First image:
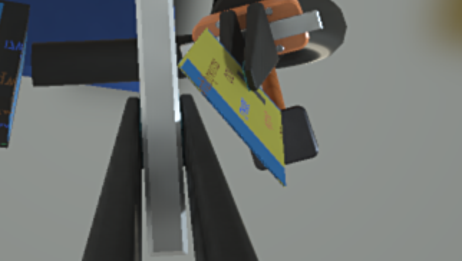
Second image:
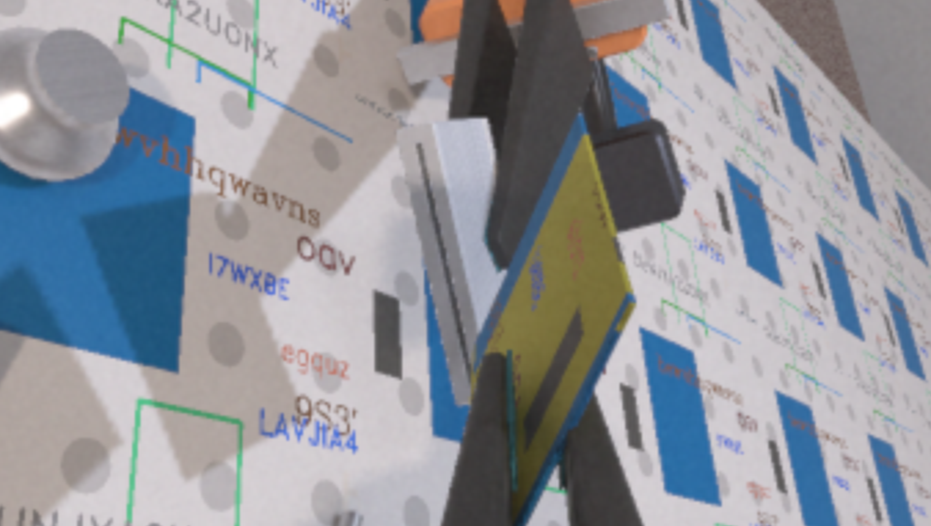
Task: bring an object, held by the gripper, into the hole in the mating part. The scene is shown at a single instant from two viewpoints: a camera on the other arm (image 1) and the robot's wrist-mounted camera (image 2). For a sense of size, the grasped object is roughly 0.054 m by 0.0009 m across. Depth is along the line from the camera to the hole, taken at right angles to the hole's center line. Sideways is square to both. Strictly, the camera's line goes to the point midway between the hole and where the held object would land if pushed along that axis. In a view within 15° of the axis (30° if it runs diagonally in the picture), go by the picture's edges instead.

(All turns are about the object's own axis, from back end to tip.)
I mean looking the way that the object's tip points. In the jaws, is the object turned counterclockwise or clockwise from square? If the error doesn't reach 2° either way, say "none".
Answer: Clockwise
